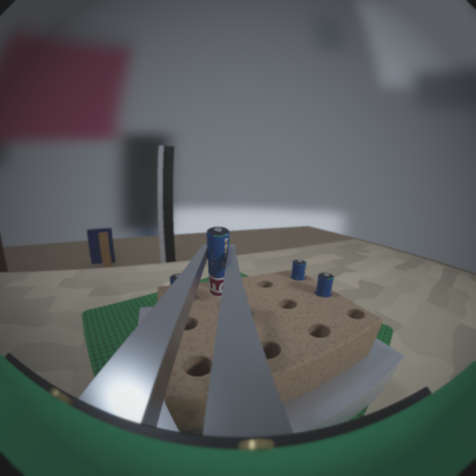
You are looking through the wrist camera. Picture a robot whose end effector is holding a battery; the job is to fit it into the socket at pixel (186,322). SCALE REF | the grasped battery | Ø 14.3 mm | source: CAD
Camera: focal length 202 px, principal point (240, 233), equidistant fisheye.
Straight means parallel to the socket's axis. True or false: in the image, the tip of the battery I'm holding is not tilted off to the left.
True
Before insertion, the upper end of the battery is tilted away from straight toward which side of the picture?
Left
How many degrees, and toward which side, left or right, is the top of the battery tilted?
2 degrees, left
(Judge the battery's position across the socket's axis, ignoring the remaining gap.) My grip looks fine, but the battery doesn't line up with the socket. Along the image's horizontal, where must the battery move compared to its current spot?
To the left of it.
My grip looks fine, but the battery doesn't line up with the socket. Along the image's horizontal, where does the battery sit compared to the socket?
To the right of it.
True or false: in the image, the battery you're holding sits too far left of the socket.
False
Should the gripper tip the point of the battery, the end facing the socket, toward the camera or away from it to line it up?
Toward the camera
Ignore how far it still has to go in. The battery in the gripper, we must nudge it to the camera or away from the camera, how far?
To the camera, 23.5 mm.
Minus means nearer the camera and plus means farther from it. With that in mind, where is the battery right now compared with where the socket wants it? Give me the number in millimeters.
+23.5 mm
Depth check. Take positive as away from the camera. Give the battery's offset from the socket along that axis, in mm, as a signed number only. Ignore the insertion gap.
+23.5
